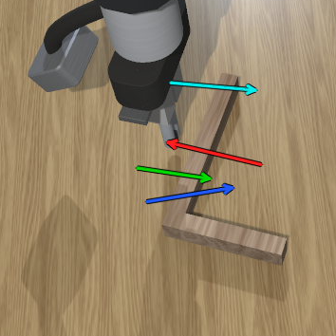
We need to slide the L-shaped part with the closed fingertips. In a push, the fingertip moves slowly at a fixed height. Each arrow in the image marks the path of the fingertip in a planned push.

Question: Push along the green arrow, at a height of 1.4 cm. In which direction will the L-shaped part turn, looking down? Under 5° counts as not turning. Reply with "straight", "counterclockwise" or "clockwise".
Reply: straight
